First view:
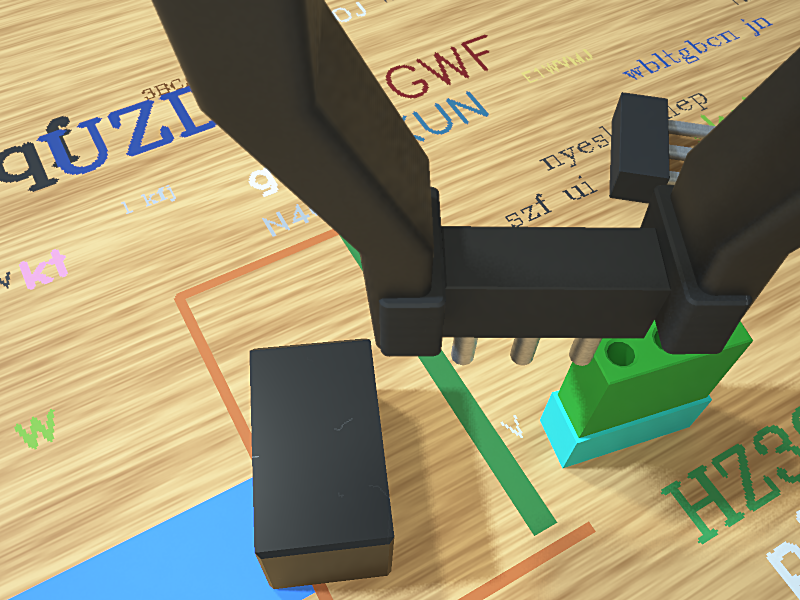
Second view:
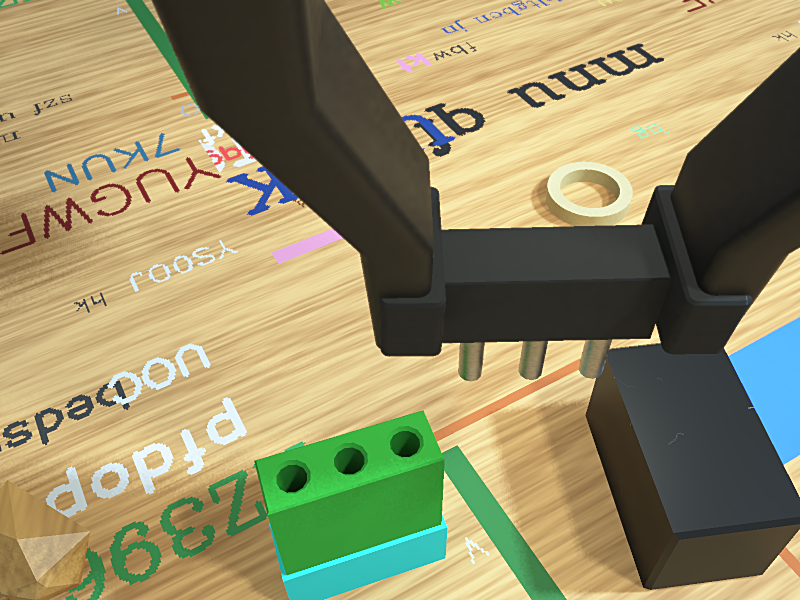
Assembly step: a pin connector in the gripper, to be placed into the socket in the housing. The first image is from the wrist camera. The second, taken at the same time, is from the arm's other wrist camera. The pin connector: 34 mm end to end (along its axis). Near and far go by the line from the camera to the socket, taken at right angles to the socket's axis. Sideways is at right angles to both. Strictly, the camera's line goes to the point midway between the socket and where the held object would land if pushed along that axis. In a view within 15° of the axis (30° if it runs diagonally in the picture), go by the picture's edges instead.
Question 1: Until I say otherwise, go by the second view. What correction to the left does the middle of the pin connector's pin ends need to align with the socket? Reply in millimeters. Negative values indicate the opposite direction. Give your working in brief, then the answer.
Lower end at [530, 370], socket at [349, 459]
Gap along the axis ≈ 12.9 mm
Pushed straight in, it lands at [523, 406]
Its miss has a component of 172.8 px to the right
Scale that way ≈ 4.83 px/mm
Offset = 172.8 / 4.83 = 35.8 mm
So: 35.8
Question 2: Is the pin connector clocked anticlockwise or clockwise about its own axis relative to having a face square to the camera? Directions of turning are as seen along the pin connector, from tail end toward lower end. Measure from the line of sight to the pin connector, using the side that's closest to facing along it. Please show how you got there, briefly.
Across its lower end, its midline runs from [459, 371] to [601, 368]
Square to the camera, that would run from [460, 356] to [602, 384]
So it's rolled about 15° anticlockwise
So: anticlockwise
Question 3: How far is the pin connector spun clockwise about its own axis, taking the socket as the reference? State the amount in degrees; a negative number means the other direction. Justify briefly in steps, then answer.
Across its lower end, its midline runs from [459, 371] to [601, 368]
Matched to the socket, that would run from [464, 390] to [593, 351]
So it's rolled about 18° clockwise
So: 18
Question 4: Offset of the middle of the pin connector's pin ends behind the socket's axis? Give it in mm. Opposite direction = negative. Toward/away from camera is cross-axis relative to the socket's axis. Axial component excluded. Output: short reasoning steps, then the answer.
The second view: lower end at [530, 370], socket at [349, 459]
The first view: lower end at [521, 355], socket at [669, 338]
Let g be the gap along the axis, d the offset away from the second view's camera, and s the offset to the right in the second view
s ≈ 35.7 mm
In the second view it looks 12.0 mm out along the axis: 0.5 g + 0.84 d - 0.19 s = 12.0
In the first view it looks -17.9 mm out along the axis: 0.59 g - 0.68 d - 0.44 s = -17.9
Solving: g = 13.1 mm, d = 14.6 mm
So: 14.6
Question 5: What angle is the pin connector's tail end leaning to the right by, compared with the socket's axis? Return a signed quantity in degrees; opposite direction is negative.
0
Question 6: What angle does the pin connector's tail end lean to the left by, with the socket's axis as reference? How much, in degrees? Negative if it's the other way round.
0
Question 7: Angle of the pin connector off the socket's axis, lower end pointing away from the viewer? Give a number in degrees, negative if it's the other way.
1
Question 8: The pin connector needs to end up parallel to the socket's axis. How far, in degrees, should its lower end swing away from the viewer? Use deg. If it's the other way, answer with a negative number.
-1
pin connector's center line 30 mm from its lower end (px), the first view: [550, 268]
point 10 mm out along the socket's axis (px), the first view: [684, 314]
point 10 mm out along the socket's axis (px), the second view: [345, 432]
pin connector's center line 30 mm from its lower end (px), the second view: [549, 267]
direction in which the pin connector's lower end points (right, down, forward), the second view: [0.02, 0.66, 0.76]
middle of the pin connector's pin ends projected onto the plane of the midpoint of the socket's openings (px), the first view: [511, 384]
